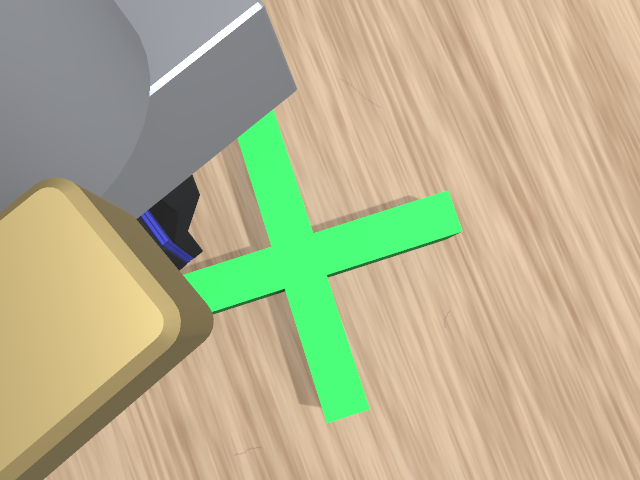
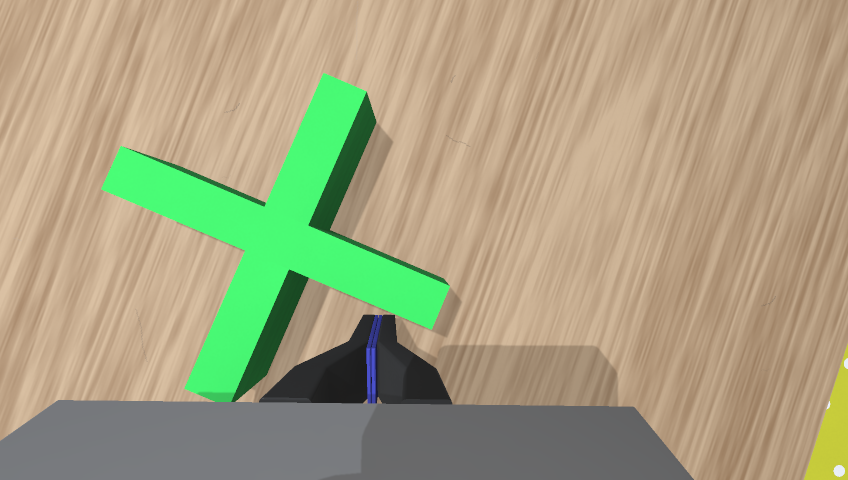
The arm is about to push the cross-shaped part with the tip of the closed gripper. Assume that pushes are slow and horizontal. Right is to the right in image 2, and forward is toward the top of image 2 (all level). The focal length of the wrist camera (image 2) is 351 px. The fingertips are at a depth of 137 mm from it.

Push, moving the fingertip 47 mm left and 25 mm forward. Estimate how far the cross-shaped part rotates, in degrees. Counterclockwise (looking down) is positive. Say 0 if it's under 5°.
-23

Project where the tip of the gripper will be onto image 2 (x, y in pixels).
[258, 276]

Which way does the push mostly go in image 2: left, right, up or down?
left

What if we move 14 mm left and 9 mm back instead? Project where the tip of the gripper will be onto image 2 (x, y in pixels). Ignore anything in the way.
[342, 363]
